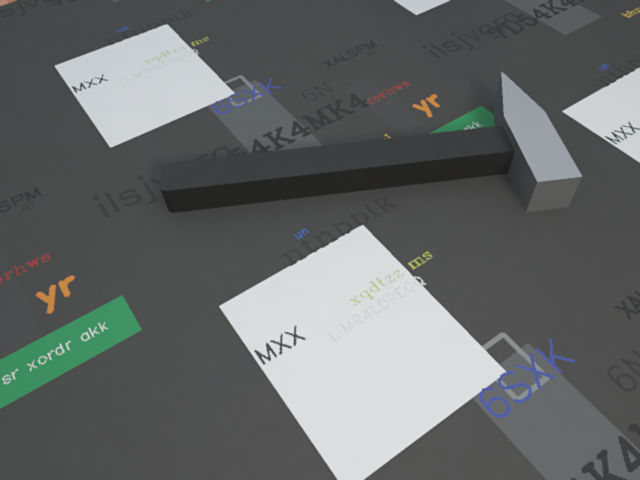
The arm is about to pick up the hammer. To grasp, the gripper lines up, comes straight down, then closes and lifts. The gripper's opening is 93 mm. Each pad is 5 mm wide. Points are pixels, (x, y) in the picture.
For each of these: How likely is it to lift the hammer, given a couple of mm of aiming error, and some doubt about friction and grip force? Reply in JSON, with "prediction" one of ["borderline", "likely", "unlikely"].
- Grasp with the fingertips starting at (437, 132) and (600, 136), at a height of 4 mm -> {"prediction": "likely"}
